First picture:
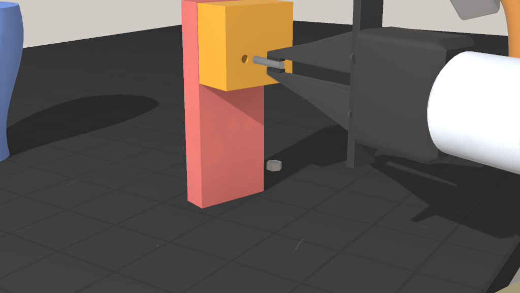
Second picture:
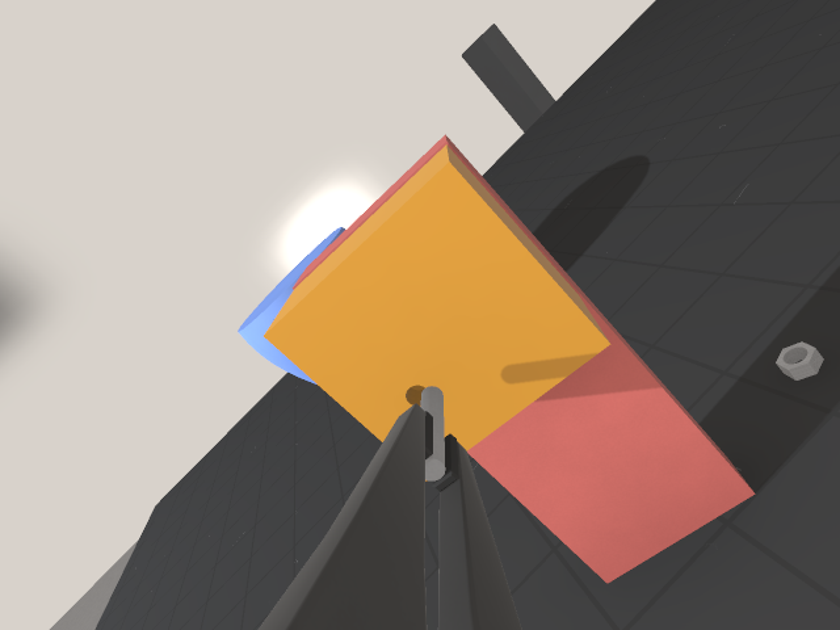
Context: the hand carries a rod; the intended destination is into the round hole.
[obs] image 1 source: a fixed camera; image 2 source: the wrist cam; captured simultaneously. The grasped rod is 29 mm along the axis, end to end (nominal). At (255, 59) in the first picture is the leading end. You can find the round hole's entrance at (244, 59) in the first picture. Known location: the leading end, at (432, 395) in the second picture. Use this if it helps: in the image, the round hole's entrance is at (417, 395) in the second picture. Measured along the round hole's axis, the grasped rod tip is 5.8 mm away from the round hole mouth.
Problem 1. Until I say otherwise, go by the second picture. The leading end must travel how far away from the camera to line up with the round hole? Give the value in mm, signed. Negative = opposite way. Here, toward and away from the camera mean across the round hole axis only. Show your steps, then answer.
The second picture: leading end at (432, 395), round hole at (417, 395)
The first picture: leading end at (255, 59), round hole at (244, 59)
Let g be the gap along the axis, d the offset away from the second picture's camera, and s the offset to the right in the second picture
s ≈ 3.7 mm
In the second picture it looks -0.2 mm out along the axis: 0.5 g + 0.86 d - 0.02 s = -0.2
In the first picture it looks 7.4 mm out along the axis: 0.62 g - 0.38 d + 0.69 s = 7.4
Solving: g = 5.7 mm, d = -3.5 mm
Answer: 3.5

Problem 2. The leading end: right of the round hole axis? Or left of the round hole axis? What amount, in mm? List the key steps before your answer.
Leading end at (432, 395), round hole at (417, 395)
Gap along the axis ≈ 5.8 mm
Pushed straight in, it lands at (432, 384)
Its miss has a component of 14.3 px right
Scale that way ≈ 3.87 px/mm
Offset = 14.3 / 3.87 = 3.7 mm
Answer: 3.7 mm right

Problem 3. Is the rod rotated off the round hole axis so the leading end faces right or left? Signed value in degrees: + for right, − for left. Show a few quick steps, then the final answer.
Leading end at (432, 395)
20 mm back along its center line: (431, 442)
If it were straight, that would be at (431, 442)
The difference has a component of 0.0 px right
At about 4.62 px/mm, that's 0.0 / 4.62 = 0.0 mm
Its back end leans asin(0.0 / 20) = 0° that way
Answer: 0
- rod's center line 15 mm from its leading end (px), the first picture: (268, 62)
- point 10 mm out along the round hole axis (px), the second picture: (416, 416)
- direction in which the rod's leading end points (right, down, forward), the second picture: [0.02, -0.39, 0.92]
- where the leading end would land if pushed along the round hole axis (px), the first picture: (250, 58)
